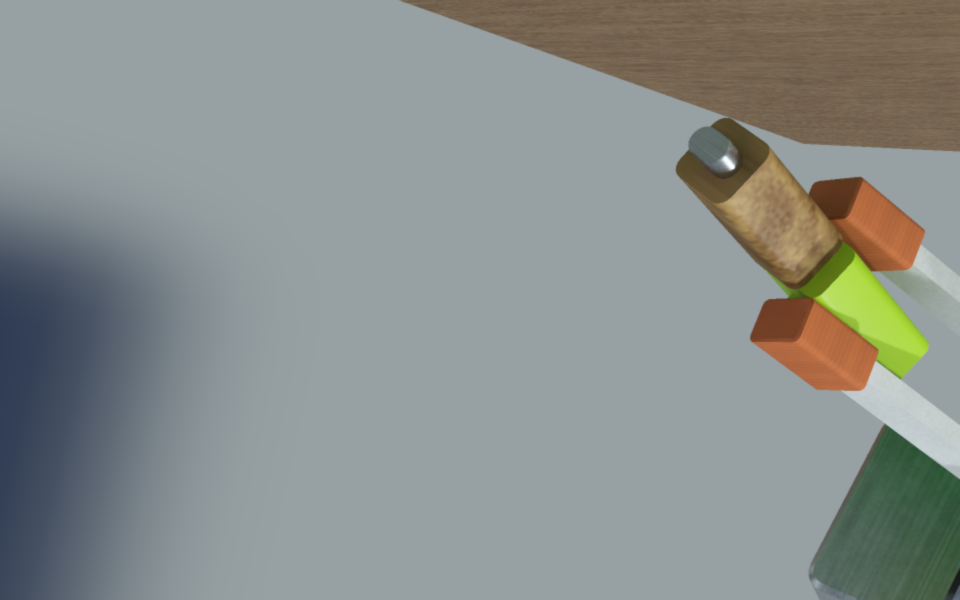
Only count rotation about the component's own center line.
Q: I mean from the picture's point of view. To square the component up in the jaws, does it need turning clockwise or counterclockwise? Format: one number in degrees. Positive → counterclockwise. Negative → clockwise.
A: 25.9
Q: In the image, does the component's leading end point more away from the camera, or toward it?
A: Toward
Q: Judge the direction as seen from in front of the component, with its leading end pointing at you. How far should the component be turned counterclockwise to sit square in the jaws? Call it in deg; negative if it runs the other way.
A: 25.9
